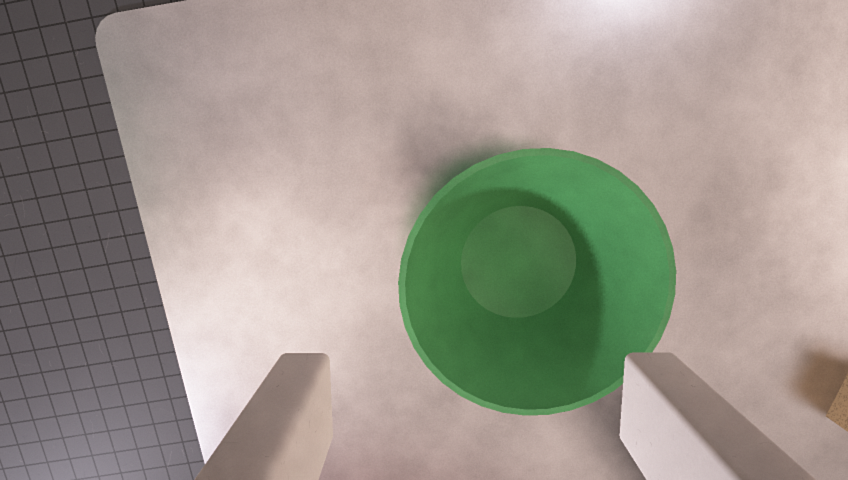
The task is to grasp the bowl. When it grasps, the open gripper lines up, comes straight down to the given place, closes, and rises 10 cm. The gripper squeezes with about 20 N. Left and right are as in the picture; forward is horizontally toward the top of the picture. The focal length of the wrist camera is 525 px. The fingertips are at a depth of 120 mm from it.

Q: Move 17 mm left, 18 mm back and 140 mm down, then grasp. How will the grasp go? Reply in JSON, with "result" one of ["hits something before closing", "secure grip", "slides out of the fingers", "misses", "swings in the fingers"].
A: {"result": "misses"}

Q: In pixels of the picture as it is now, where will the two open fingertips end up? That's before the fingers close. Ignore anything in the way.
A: (352, 293) and (484, 293)
